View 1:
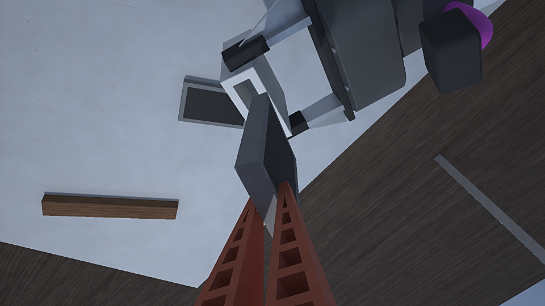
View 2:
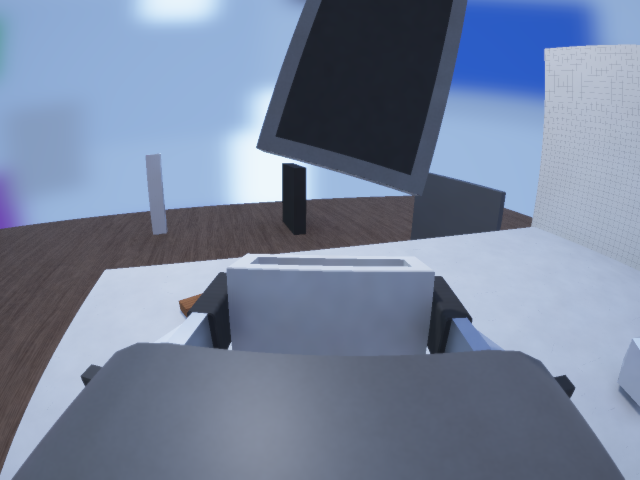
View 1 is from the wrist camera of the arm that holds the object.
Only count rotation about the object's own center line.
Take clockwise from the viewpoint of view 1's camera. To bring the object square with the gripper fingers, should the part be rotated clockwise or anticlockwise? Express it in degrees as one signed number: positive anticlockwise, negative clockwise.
3
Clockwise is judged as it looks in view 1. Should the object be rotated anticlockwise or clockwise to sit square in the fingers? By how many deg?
3 degrees anticlockwise
